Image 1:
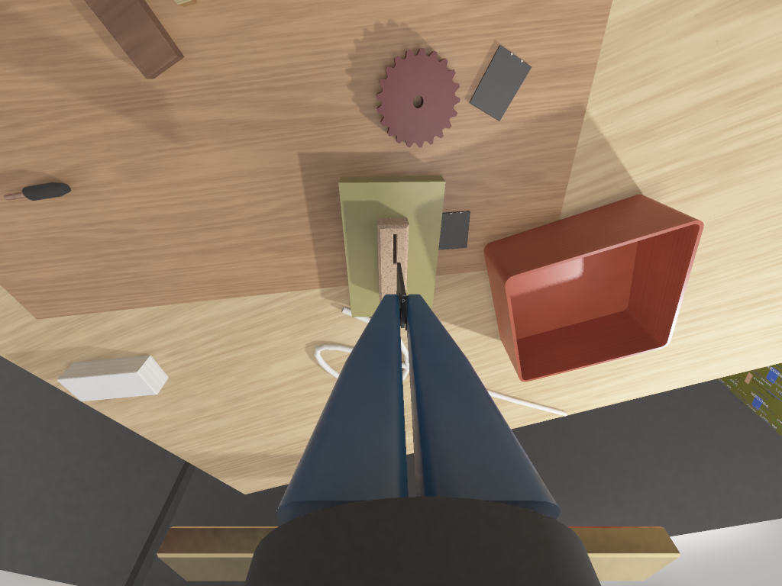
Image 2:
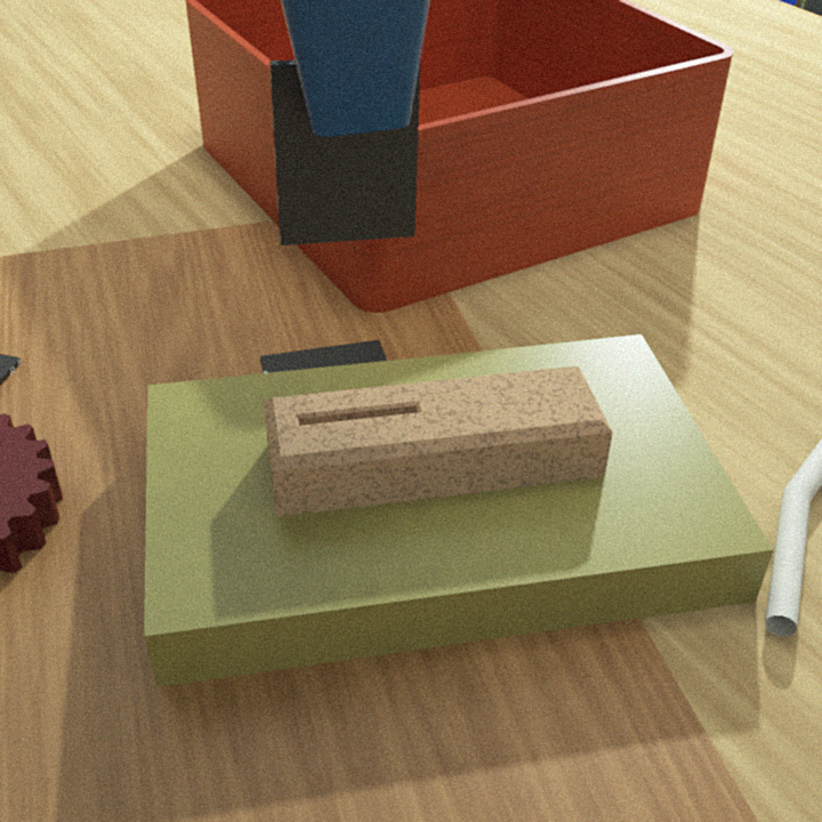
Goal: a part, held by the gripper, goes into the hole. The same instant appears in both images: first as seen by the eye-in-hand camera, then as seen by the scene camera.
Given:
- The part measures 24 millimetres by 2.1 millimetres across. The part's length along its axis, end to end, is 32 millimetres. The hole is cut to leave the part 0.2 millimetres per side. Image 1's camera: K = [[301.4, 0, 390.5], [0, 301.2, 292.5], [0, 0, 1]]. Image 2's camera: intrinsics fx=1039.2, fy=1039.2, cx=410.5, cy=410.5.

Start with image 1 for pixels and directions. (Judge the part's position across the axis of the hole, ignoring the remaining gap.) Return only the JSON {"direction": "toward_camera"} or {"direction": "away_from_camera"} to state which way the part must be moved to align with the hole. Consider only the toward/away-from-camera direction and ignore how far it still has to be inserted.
{"direction": "away_from_camera"}
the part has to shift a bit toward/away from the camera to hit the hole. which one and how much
away, 1.1 mm
